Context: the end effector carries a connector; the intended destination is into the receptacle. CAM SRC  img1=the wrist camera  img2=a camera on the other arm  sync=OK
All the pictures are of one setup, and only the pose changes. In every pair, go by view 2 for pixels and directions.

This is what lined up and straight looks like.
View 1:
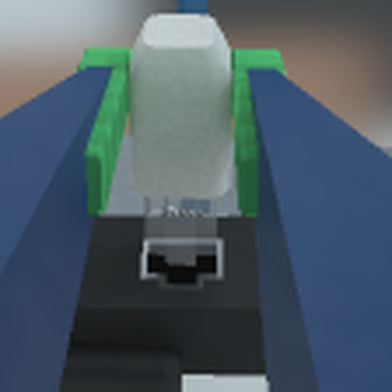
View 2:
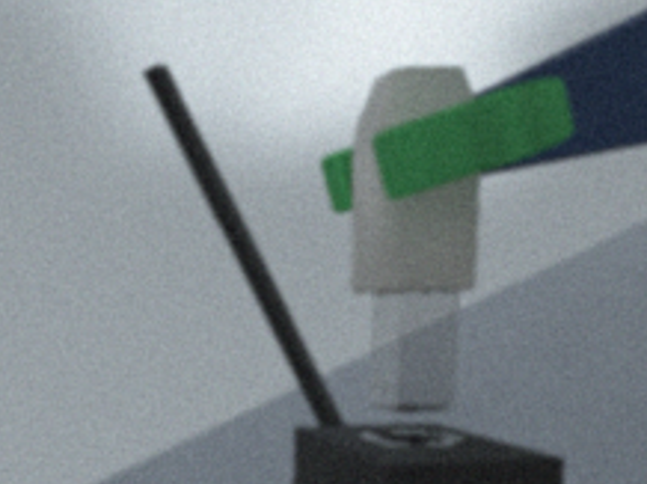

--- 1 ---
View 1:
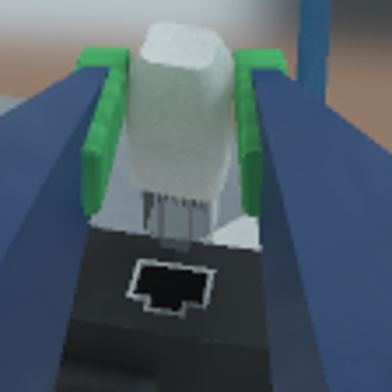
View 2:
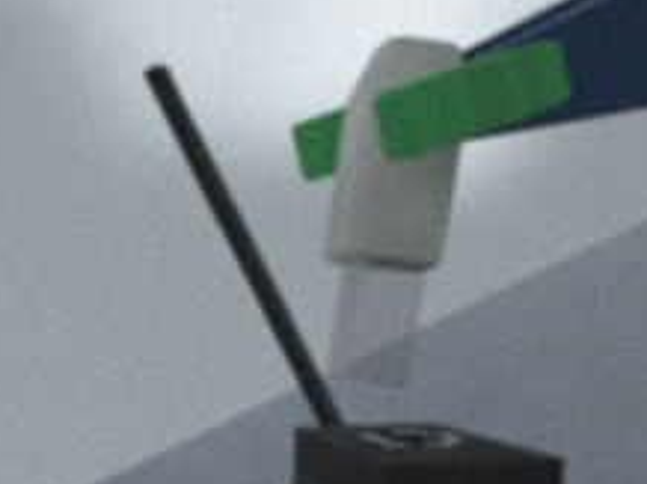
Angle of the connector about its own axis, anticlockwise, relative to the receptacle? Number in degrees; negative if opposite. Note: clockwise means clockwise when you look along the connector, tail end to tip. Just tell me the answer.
-2
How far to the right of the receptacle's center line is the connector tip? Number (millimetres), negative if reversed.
-6.1
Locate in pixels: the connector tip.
[360, 380]
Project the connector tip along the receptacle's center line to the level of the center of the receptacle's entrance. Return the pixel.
[358, 439]

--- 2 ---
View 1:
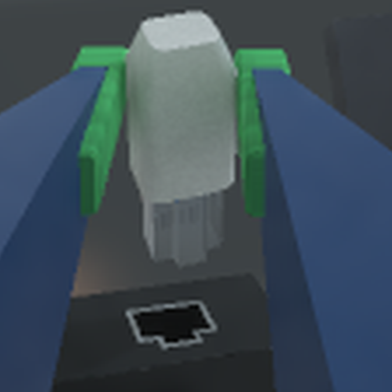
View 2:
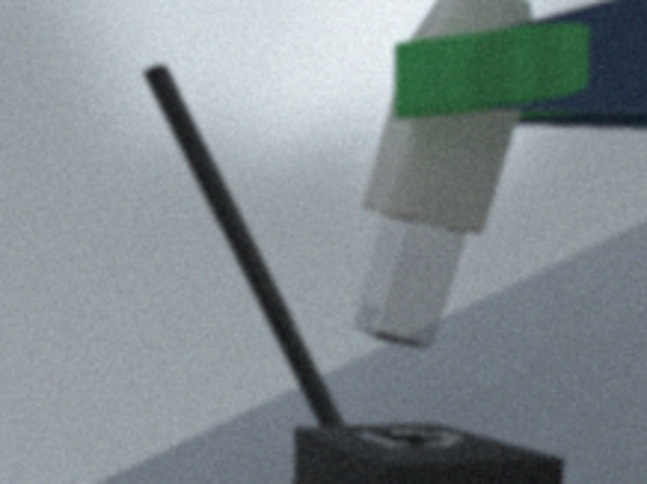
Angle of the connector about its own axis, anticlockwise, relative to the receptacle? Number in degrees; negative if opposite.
0
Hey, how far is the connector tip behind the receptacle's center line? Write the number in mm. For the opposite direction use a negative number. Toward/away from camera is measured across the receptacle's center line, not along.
1.1
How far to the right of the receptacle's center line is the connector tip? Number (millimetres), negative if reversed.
-2.9
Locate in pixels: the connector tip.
[386, 337]
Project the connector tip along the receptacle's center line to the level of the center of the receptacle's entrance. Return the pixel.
[383, 437]

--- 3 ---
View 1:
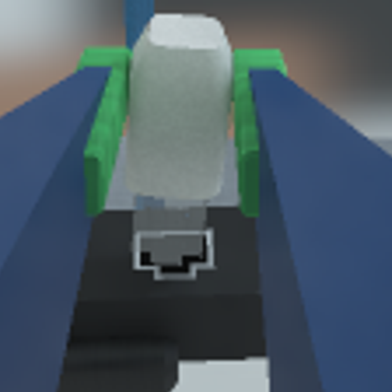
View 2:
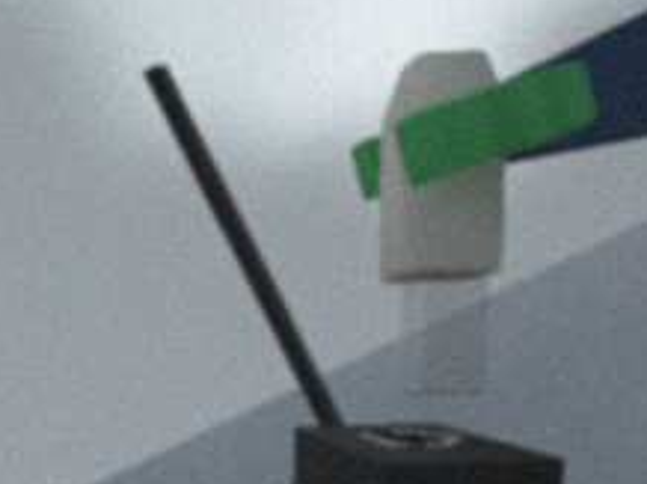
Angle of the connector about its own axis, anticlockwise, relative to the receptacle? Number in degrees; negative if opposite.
-4
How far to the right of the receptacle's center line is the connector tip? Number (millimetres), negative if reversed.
3.7
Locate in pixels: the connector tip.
[437, 394]
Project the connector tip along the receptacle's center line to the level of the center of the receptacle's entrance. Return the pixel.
[435, 438]

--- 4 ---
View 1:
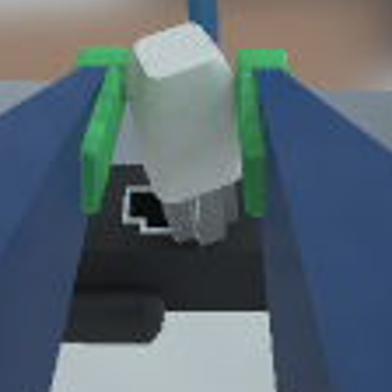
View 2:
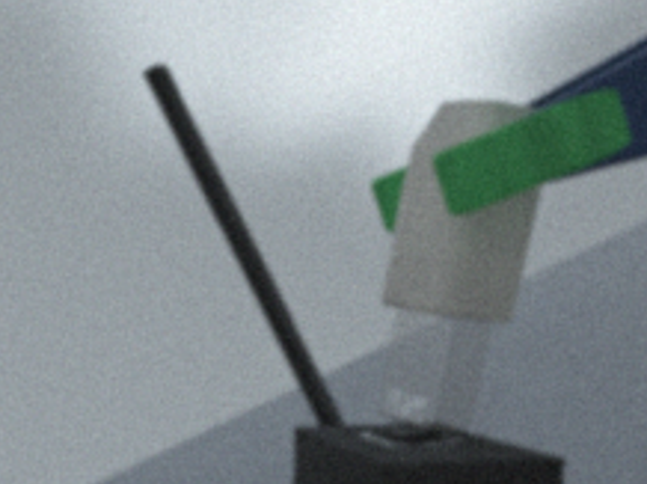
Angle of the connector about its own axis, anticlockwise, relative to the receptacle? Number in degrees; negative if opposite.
21
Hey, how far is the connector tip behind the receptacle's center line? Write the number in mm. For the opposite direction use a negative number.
8.2
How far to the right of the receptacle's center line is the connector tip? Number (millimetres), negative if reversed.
1.8
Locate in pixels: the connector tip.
[421, 423]
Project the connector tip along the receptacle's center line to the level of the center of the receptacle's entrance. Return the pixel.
[420, 431]

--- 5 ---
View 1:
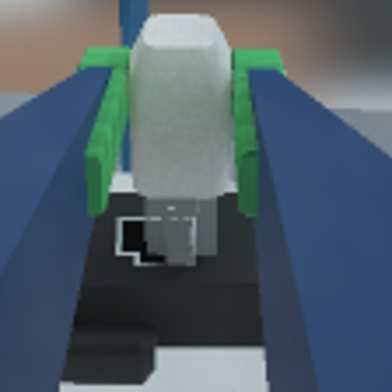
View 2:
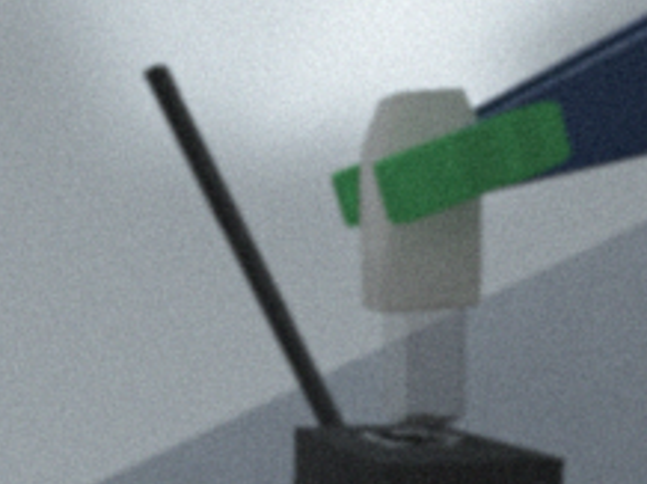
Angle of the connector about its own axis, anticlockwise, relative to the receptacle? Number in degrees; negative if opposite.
-3
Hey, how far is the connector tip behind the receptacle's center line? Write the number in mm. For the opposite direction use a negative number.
5.0
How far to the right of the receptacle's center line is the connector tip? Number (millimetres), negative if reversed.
1.5
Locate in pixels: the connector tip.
[418, 419]
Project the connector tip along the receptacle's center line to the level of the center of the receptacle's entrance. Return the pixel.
[418, 434]
